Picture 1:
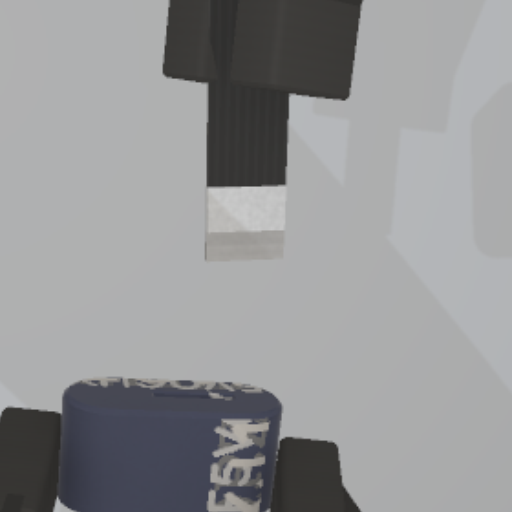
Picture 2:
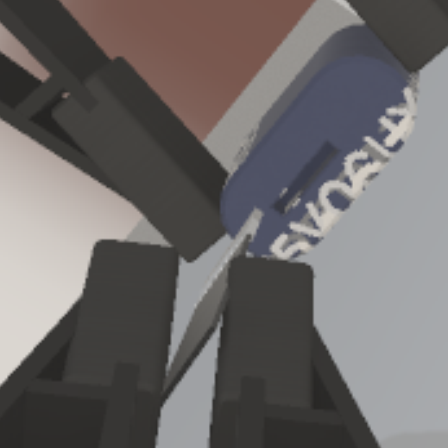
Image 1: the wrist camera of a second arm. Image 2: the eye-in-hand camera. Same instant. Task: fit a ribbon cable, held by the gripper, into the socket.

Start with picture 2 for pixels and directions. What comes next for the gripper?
Swing the ribbon cable's rear end 6 degrees away from the camera, pivoting on its tip. Roll it 4 degrees clockwise, as seen from its rear end. Move the ribbon cable 6 mm right and 2 mm toward the camera. Then slide it straight in.
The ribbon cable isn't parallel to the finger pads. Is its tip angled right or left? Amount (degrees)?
Right, 5 degrees
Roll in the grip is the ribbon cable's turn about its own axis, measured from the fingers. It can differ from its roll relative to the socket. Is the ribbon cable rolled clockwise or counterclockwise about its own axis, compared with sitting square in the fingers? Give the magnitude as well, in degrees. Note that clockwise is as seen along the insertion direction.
Clockwise, 26 degrees
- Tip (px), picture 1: (244, 259)
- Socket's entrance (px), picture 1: (193, 394)
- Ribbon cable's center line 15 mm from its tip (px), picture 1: (247, 147)
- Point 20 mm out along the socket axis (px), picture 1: (206, 258)
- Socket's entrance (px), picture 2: (305, 179)
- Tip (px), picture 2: (234, 246)
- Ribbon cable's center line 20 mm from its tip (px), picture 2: (212, 299)
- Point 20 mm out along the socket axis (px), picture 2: (289, 238)
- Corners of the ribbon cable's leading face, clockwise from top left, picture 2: (255, 207), (263, 212), (213, 284), (205, 280)
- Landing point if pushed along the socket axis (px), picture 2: (255, 183)
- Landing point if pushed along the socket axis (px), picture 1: (229, 407)
